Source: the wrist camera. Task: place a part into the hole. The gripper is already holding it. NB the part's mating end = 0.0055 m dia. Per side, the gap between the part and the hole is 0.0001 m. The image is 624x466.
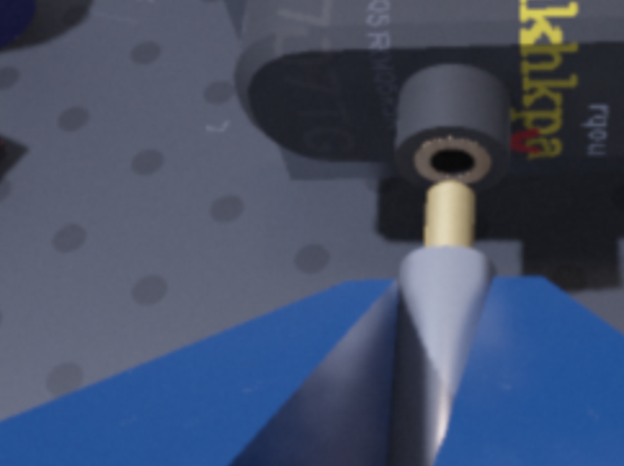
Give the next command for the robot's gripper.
It's lined up and straight, so slide it straight in.
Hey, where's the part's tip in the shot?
(451, 191)
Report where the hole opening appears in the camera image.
(452, 162)
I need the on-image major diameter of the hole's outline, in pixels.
48 px
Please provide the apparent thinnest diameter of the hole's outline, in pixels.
29 px
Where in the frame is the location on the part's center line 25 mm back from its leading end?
(443, 384)
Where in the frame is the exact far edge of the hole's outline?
(451, 176)
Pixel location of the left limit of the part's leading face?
(435, 190)
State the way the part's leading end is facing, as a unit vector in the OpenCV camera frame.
[0.01, -0.85, 0.53]
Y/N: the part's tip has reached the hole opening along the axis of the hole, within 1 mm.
no
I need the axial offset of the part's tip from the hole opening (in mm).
4.2 mm
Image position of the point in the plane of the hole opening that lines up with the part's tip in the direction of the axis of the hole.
(452, 162)
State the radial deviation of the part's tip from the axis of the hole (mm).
0.1 mm
